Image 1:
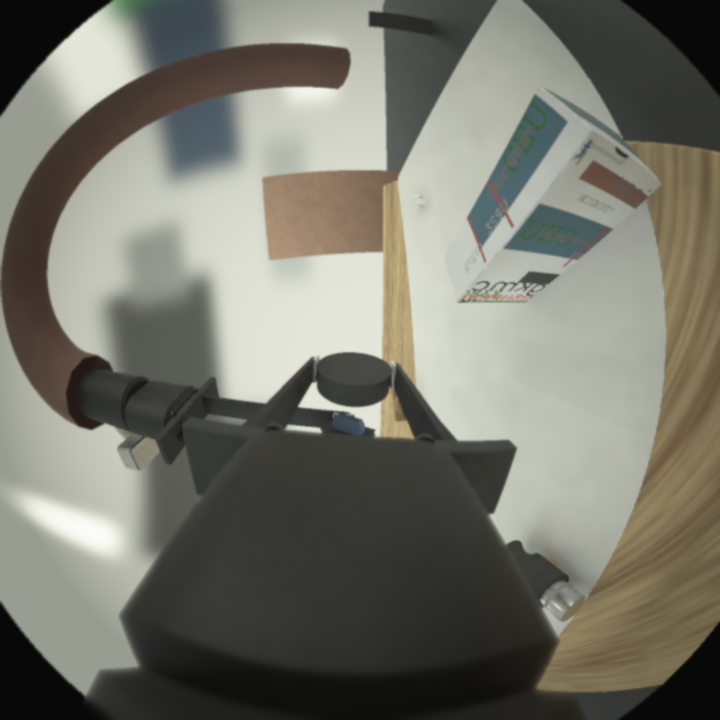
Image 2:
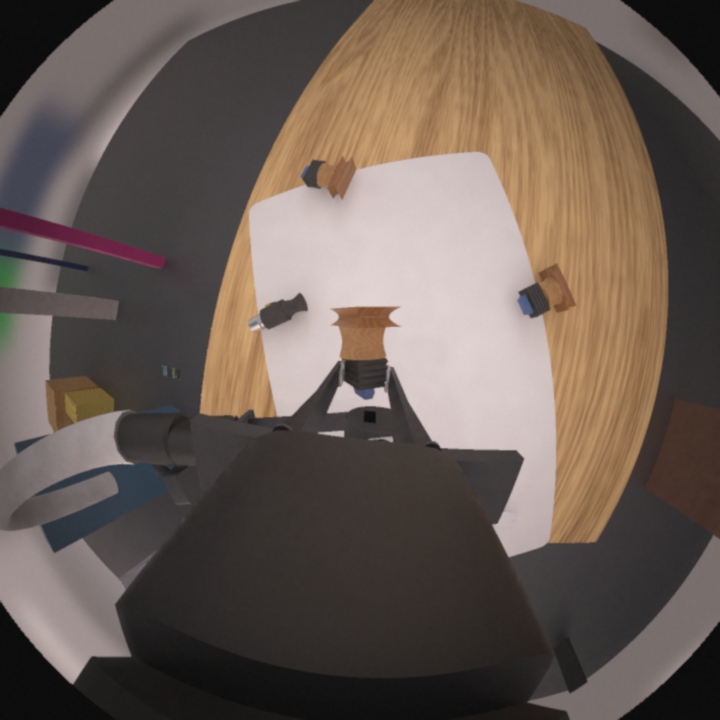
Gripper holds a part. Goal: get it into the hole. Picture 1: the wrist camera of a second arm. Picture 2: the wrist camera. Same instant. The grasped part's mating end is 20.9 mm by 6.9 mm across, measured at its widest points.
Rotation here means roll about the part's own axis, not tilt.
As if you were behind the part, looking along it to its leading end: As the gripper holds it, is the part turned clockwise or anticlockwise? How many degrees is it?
anticlockwise, 26°
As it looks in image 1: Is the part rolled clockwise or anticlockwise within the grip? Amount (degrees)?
clockwise, 26°
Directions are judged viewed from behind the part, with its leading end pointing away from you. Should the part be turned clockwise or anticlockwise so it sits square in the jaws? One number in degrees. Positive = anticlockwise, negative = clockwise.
-26
